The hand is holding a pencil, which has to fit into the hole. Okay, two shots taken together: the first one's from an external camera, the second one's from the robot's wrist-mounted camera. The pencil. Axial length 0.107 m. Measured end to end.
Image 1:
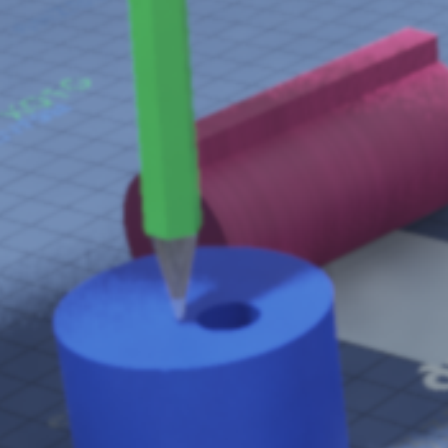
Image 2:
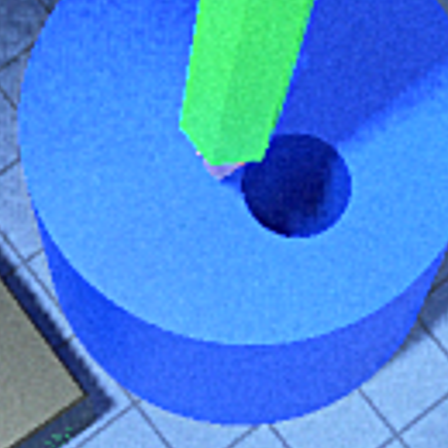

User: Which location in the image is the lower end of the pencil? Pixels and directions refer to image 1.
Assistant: (179, 318)

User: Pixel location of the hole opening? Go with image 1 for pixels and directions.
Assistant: (228, 317)

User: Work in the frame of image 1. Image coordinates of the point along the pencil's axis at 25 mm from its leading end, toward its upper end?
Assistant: (171, 194)

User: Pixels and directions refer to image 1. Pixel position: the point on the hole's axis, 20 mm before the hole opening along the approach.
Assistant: (216, 219)

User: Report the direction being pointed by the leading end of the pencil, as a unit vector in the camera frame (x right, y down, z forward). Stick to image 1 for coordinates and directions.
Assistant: [0.02, 0.88, 0.47]

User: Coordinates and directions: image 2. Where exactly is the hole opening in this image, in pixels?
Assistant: (296, 185)

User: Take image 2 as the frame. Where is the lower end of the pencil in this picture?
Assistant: (216, 176)

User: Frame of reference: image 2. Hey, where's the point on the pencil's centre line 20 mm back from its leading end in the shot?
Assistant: (230, 115)

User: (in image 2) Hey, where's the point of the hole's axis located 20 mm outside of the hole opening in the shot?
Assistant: (306, 127)

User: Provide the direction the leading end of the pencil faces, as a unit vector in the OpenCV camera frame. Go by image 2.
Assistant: [-0.05, 0.30, 0.95]

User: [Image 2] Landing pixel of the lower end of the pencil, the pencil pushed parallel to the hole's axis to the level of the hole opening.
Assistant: (216, 179)

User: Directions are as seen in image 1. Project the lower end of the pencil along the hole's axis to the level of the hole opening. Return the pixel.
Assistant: (180, 324)

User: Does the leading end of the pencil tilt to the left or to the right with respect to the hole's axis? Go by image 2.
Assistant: left

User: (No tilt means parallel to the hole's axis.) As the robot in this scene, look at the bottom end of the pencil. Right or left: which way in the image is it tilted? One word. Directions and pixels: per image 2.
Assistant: left

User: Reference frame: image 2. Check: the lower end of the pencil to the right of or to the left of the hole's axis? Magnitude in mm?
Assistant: 9.1 mm left

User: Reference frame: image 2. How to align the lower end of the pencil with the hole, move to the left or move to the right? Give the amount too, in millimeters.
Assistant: 9.1 mm right

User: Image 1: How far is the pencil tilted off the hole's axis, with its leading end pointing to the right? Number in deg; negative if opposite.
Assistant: -3

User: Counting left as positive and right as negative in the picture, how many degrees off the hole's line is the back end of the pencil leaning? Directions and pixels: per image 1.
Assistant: -3°

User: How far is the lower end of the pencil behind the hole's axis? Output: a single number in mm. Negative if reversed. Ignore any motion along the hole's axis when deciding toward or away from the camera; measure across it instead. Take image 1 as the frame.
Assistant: -0.4

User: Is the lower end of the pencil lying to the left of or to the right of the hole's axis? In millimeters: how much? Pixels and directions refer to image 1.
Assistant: 9.1 mm left

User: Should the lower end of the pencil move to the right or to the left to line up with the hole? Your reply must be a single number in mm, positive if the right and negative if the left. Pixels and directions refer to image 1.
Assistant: +9.1
